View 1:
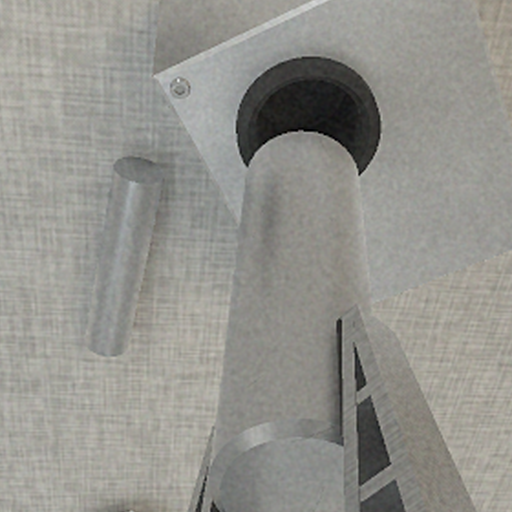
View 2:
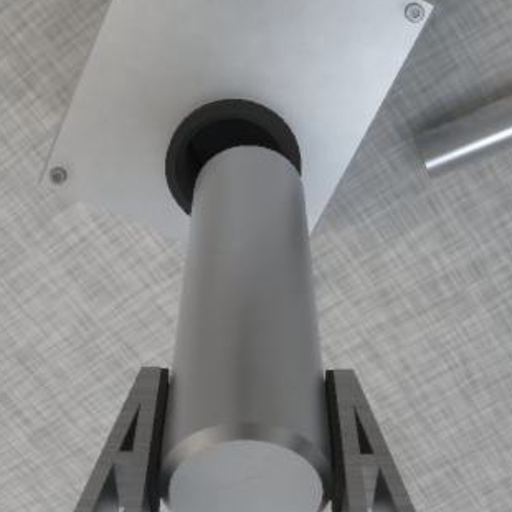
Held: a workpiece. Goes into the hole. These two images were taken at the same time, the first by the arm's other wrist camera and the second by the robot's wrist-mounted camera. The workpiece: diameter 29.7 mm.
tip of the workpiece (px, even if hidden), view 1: (302, 181)
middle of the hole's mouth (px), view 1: (309, 134)
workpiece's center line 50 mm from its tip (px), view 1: (301, 288)
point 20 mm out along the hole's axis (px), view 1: (316, 170)
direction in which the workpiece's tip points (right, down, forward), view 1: [0.02, -0.61, 0.79]
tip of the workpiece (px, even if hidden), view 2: (249, 192)
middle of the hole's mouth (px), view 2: (233, 169)
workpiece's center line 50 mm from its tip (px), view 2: (248, 295)
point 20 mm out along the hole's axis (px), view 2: (229, 193)
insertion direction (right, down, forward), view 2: [0.04, -0.52, 0.85]
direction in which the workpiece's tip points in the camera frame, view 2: [0.02, -0.61, 0.79]
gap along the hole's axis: 18.5 mm
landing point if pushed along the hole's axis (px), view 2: (250, 170)
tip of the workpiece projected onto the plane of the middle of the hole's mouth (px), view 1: (296, 147)
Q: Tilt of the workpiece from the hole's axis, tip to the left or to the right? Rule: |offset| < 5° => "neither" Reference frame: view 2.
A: neither
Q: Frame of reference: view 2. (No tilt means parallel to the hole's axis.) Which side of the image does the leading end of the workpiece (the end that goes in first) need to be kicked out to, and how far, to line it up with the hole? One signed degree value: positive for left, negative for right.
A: -2°
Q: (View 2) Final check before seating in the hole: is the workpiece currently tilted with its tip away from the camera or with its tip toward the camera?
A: It is tilted with its tip 6° toward the camera.
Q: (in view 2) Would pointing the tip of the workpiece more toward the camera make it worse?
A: Yes
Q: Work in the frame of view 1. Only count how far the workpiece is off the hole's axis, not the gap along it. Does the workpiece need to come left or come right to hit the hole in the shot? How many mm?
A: Right, 4.2 mm
